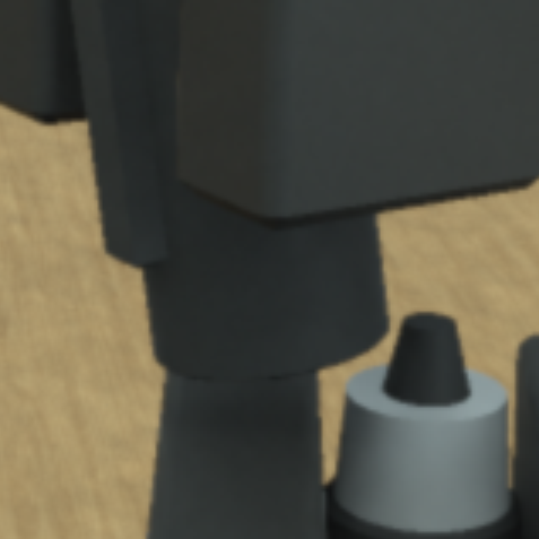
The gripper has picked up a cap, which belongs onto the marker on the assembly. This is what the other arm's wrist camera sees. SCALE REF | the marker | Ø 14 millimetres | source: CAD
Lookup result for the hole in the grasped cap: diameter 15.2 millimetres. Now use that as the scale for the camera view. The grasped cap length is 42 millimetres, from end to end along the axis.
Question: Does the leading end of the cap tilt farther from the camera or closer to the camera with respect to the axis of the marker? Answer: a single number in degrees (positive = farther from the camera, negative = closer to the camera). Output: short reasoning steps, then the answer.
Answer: Leading end at (272, 341)
10 mm back along its center line: (255, 208)
If it were straight, that would be at (276, 208)
The difference has a component of 1.0 px farther from the camera
At about 3.93 px/mm, that's 1.0 / 3.93 = 0.3 mm
Its tail end leans asin(0.3 / 10) = 2° that way, so its leading end points closer to the camera
=> -2

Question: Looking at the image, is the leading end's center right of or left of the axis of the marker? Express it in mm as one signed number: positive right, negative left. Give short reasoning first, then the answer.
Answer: Leading end at (272, 341), marker at (429, 320)
Gap along the axis ≈ 1.4 mm
Pushed straight on, it lands at (271, 360)
Its miss has a component of 156.2 px left
Scale that way ≈ 13.34 px/mm
Offset = 156.2 / 13.34 = 11.7 mm
=> -11.7

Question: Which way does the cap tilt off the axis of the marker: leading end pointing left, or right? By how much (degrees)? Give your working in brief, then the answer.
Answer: Leading end at (272, 341)
10 mm back along its center line: (255, 208)
If it were straight, that would be at (276, 208)
The difference has a component of 20.9 px left
At about 13.91 px/mm, that's 20.9 / 13.91 = 1.5 mm
Its tail end leans asin(1.5 / 10) = 9° that way, so its leading end points right
=> 9° right

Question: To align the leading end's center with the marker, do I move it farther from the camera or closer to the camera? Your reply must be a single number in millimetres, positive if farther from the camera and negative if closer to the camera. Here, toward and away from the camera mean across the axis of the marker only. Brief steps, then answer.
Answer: Leading end at (272, 341), marker at (429, 320)
Gap along the axis ≈ 1.4 mm
Pushed straight on, it lands at (271, 360)
Its miss has a component of 46.7 px closer to the camera
Scale that way ≈ 4.52 px/mm
Offset = 46.7 / 4.52 = 10.3 mm
=> 10.3

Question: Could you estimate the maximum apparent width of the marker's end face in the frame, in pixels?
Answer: 54

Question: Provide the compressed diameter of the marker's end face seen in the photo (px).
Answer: 18

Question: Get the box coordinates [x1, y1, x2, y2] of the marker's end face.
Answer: [402, 311, 456, 329]

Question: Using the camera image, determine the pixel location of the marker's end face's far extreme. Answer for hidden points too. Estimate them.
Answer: (428, 312)

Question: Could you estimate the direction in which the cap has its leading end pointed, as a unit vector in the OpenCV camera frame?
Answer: [0.12, 0.98, 0.14]
